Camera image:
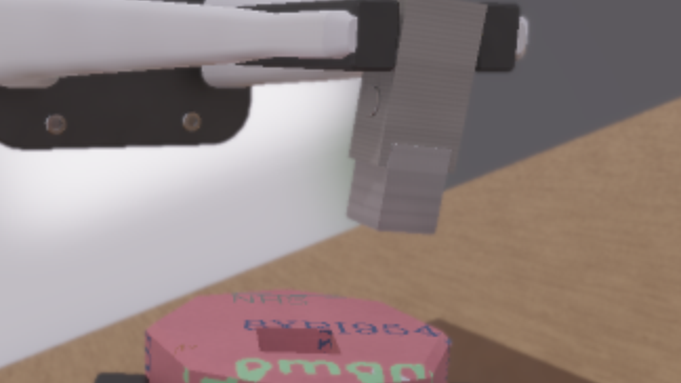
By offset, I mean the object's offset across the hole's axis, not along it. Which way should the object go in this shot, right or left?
It should go left.
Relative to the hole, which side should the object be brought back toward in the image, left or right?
Left
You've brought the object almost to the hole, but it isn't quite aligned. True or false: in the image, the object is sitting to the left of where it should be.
False
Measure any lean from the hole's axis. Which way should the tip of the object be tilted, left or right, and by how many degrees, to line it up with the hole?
Right, 5 degrees
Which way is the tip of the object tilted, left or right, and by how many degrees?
Left, 5 degrees
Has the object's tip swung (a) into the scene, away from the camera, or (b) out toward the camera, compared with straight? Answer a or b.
b
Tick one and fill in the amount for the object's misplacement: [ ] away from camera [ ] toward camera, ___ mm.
Away from camera, 20.6 mm
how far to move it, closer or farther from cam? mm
closer, 20.6 mm
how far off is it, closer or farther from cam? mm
farther, 20.6 mm
